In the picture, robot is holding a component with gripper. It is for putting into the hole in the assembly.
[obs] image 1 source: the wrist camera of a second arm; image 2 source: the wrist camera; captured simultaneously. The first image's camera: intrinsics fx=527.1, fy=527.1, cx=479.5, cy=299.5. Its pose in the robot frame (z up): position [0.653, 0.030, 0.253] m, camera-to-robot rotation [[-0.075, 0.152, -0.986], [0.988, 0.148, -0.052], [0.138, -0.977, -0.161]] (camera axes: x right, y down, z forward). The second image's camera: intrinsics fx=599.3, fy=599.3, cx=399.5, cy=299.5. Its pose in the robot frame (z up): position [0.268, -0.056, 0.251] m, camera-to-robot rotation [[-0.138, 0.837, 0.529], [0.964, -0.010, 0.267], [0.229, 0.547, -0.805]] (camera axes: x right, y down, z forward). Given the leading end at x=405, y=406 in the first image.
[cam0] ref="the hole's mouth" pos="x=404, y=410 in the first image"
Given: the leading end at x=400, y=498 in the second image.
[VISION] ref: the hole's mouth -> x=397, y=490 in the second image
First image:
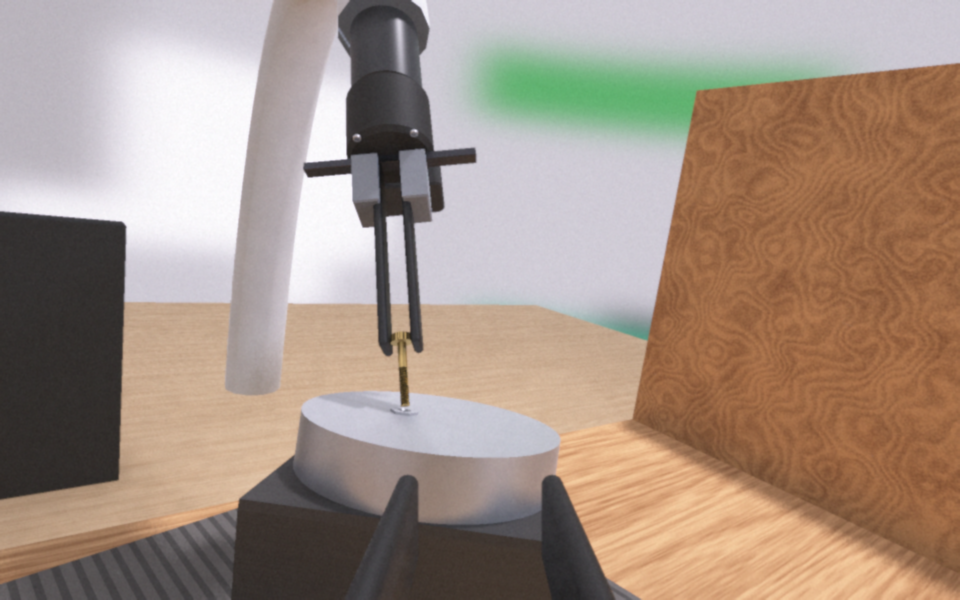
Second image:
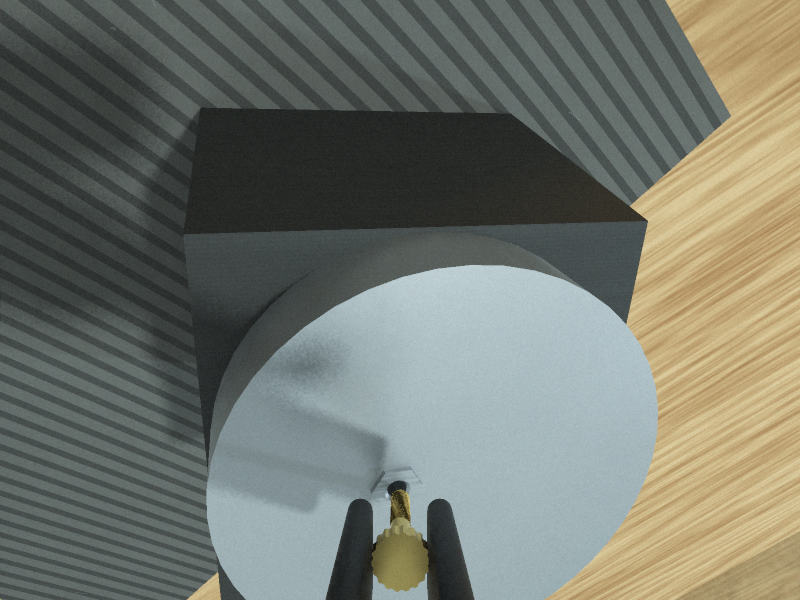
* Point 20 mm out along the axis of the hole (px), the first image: x=409, y=371
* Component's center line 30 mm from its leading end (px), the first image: x=402, y=350
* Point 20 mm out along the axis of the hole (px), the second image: x=417, y=546
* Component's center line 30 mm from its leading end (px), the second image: x=400, y=544
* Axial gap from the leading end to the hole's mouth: 2.2 mm
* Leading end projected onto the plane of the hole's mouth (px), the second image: x=398, y=492
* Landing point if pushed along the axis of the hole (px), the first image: x=404, y=410

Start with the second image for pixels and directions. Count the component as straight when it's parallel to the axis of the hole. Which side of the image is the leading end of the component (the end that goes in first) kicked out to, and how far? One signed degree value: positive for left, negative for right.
-6°

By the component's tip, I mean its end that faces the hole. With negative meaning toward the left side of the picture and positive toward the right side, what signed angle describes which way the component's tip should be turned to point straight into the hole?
-6°

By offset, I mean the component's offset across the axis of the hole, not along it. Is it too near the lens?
No

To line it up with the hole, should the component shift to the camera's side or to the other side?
the camera's side

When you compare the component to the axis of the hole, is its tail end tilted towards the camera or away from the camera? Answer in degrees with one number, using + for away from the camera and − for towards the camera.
-27

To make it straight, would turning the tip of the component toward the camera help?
Yes
